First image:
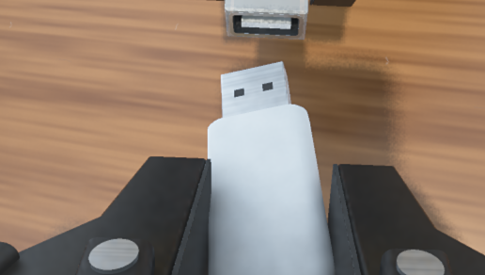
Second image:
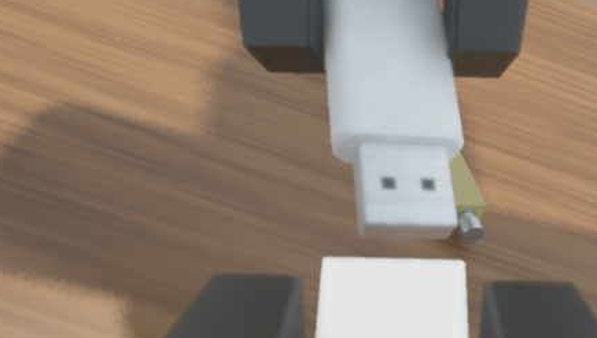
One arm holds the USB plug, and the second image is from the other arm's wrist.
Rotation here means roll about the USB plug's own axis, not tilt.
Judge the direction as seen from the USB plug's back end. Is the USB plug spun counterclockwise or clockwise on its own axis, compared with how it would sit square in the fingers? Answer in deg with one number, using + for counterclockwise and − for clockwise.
14
